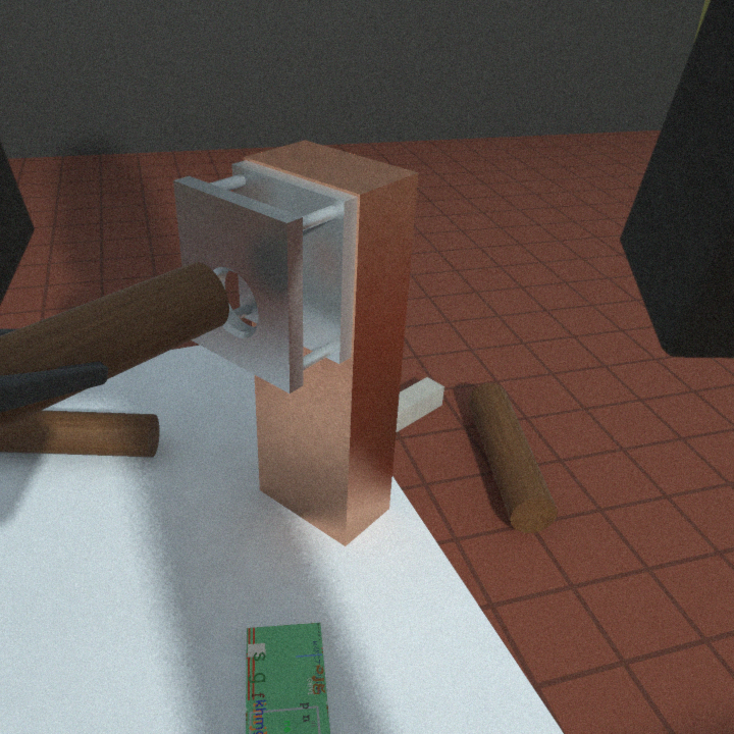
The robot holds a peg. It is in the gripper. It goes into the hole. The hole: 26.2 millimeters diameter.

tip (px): (206, 295)
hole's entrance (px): (232, 303)
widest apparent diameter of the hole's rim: 66 px
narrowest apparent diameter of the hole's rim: 38 px
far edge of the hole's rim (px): (215, 310)
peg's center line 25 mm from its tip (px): (150, 318)
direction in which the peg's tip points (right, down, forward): [0.64, -0.40, 0.65]
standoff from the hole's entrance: 17.0 mm
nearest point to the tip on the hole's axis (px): (198, 318)
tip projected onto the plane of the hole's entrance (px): (240, 280)
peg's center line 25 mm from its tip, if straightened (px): (150, 318)

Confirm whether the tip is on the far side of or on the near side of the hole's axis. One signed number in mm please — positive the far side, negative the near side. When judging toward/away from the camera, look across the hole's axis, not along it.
-11.4

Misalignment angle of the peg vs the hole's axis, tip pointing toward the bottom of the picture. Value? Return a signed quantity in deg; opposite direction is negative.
0
